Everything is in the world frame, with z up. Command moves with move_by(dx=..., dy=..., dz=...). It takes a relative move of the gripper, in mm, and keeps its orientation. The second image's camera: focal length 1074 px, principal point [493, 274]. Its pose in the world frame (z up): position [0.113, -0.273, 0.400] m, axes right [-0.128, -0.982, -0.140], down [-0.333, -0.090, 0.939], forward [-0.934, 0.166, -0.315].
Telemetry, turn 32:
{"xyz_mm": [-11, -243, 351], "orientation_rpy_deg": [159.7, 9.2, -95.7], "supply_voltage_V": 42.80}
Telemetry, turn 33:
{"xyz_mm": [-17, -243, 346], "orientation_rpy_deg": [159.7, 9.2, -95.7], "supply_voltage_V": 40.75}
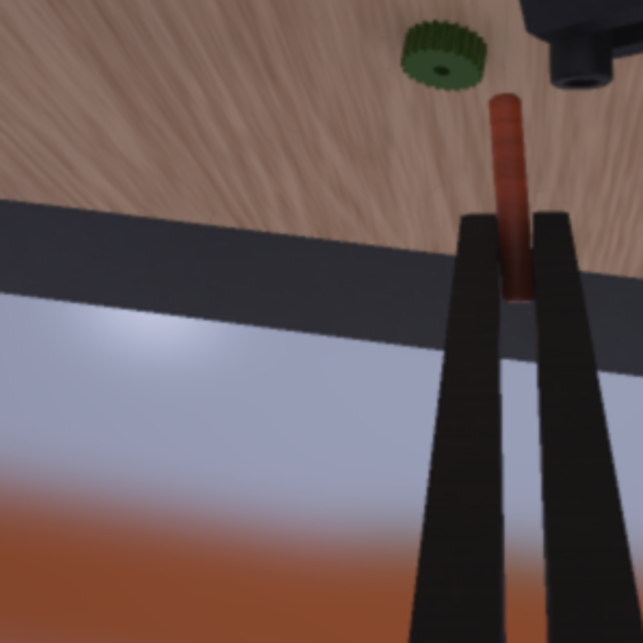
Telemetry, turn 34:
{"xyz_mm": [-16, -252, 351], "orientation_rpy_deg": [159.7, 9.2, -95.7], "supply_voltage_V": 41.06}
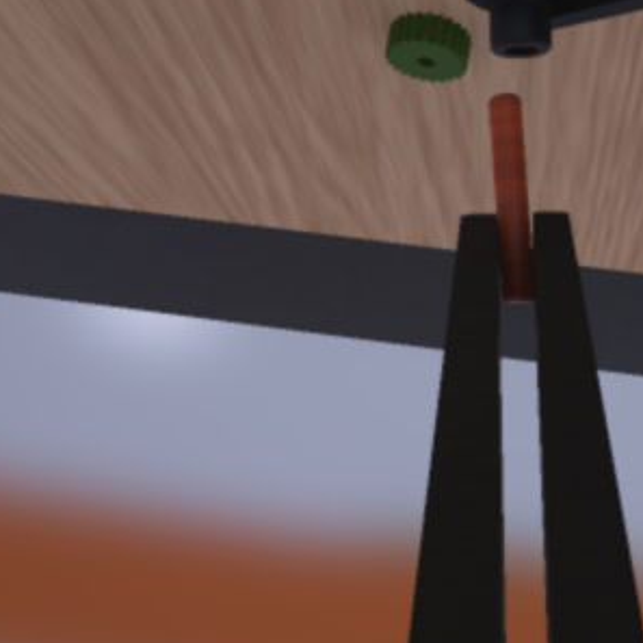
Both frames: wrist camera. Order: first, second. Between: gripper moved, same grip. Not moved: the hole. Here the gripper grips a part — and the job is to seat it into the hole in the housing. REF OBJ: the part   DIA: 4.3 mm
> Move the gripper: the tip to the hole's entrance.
move_by(dx=-2, dy=-1, dz=-8)
